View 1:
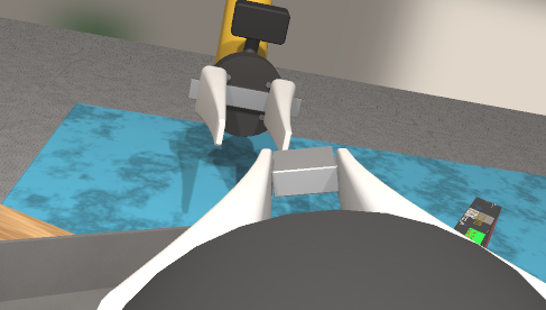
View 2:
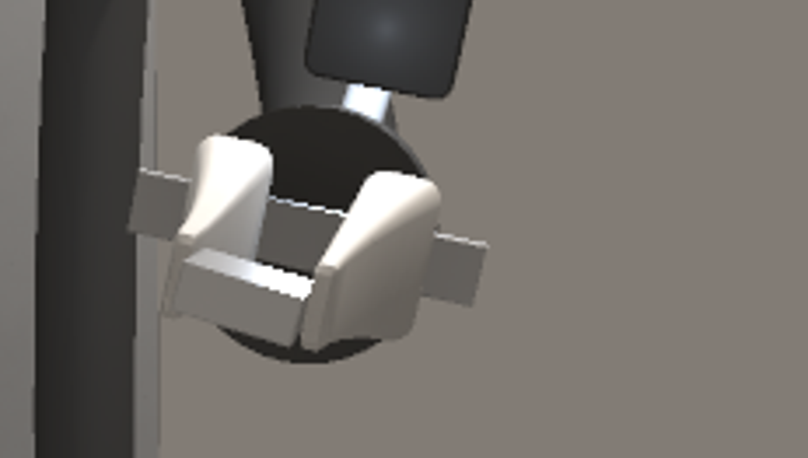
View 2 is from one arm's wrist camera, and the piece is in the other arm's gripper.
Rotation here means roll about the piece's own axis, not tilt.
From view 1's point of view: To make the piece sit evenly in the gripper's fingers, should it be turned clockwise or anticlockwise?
Clockwise
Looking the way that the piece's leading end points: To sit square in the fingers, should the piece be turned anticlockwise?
No
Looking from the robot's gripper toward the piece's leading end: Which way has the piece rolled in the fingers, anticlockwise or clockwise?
Anticlockwise
